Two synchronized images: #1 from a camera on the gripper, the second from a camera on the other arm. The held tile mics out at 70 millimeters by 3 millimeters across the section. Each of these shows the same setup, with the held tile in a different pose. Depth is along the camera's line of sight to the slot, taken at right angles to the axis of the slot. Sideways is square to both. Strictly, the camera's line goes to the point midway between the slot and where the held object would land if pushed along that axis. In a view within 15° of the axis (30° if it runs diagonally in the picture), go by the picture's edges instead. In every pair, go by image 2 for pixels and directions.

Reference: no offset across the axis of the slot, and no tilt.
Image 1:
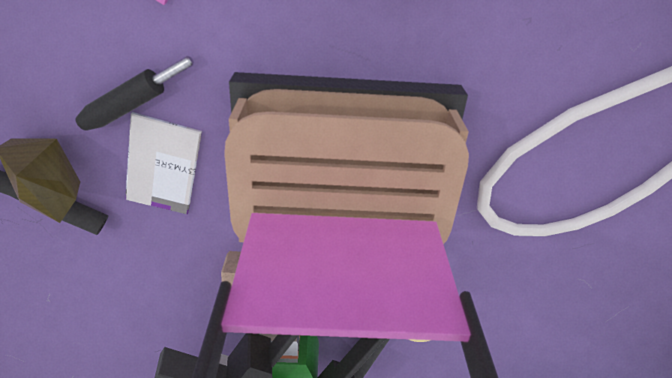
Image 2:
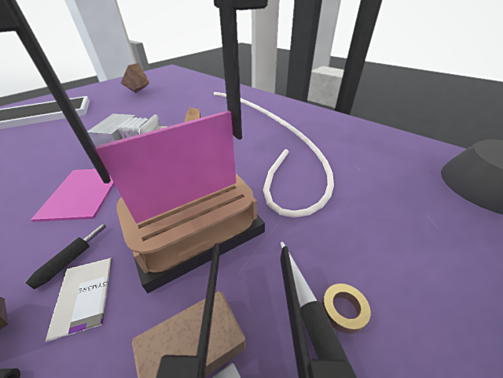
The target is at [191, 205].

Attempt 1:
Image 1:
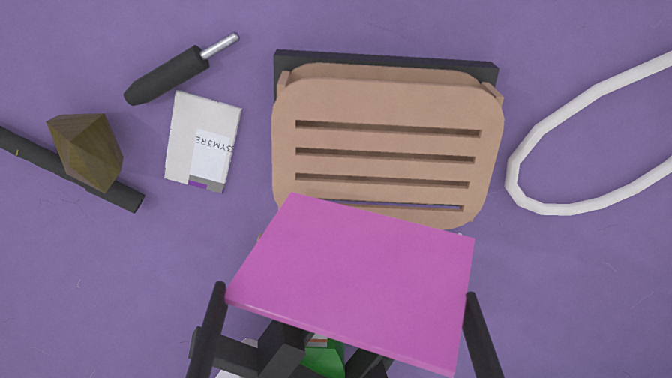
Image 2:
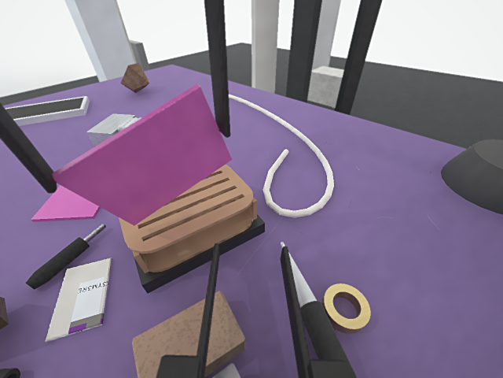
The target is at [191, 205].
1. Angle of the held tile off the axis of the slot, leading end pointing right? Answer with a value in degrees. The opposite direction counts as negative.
+16

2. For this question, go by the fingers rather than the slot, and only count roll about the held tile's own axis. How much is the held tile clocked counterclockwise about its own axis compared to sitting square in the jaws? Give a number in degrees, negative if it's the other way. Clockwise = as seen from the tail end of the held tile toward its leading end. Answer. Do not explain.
+2

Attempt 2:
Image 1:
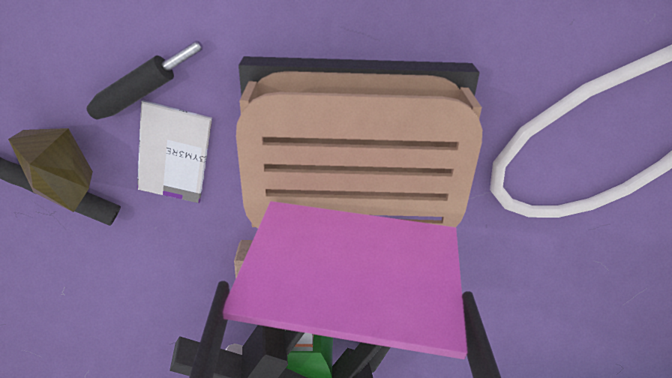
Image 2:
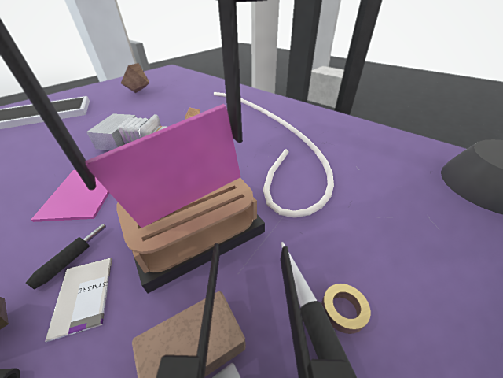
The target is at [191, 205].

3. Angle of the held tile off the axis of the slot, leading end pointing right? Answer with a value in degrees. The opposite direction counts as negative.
+8

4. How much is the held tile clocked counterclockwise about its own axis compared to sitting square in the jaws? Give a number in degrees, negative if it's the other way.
0

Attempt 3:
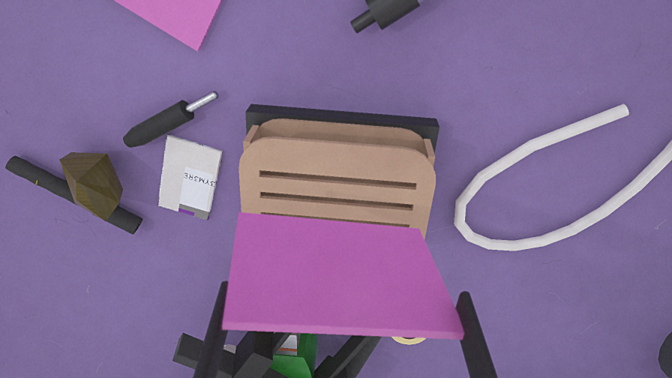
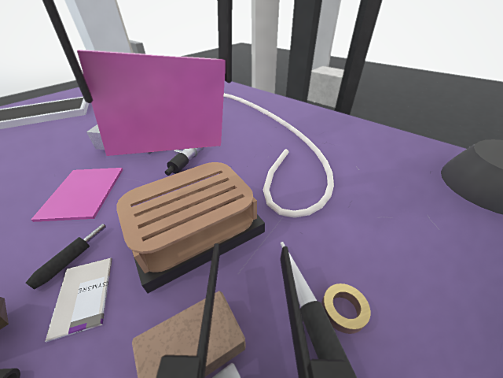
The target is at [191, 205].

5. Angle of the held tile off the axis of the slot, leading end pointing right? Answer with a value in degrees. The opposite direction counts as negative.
-10

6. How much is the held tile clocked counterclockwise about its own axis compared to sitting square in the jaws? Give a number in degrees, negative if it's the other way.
-7

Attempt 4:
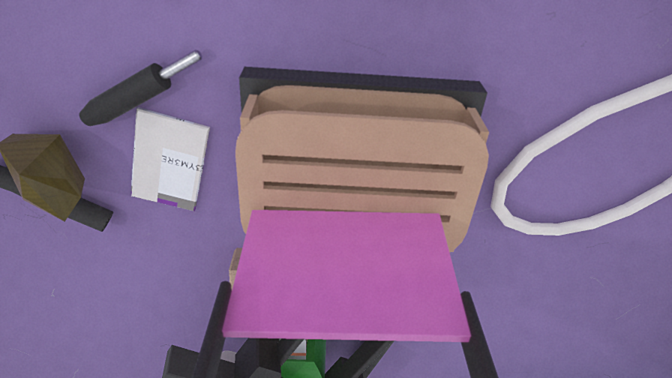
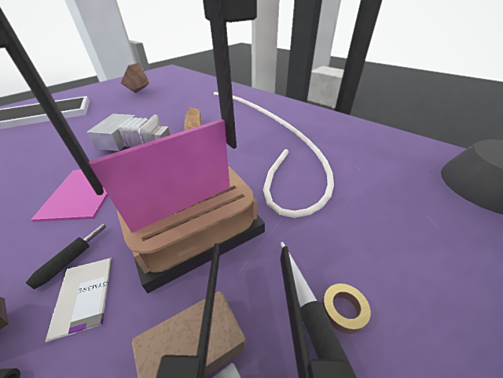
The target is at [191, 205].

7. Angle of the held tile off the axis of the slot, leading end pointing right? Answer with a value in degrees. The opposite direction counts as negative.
0

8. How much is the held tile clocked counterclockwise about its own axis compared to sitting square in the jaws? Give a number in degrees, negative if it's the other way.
+2
